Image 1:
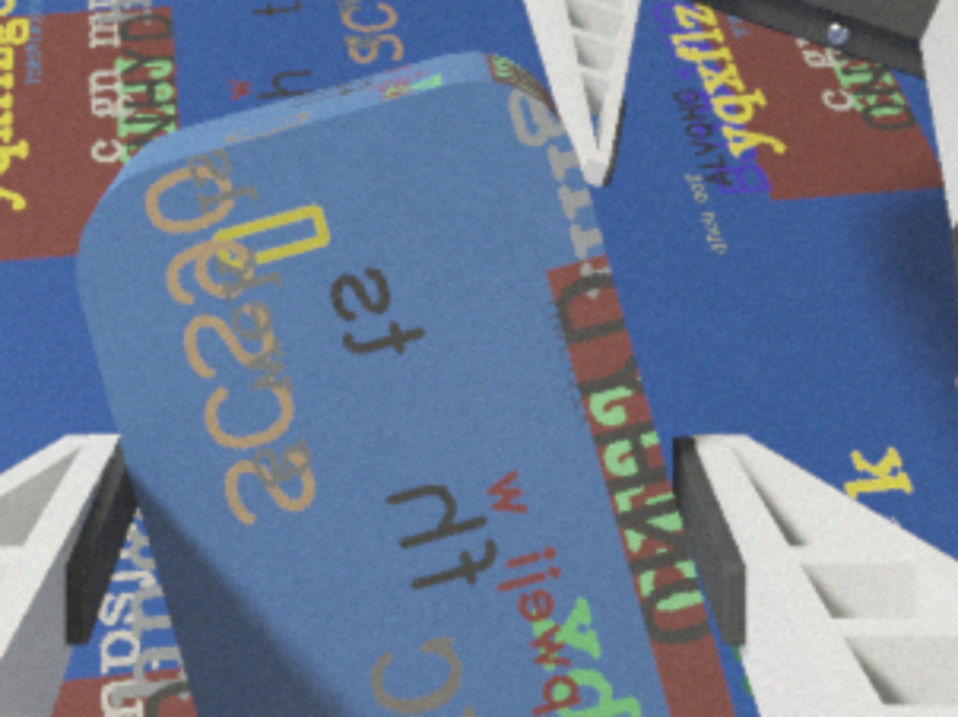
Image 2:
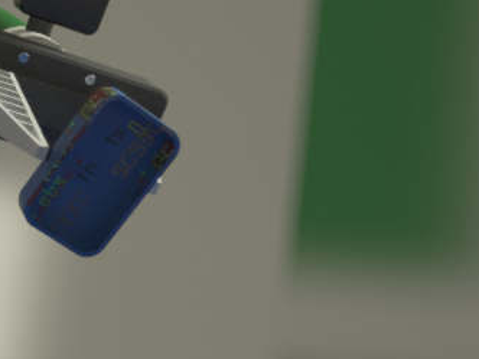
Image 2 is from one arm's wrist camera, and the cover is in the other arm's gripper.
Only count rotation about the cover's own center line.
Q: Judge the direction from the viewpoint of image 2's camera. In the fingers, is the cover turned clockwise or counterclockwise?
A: clockwise

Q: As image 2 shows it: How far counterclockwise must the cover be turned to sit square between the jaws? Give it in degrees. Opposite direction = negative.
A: 16
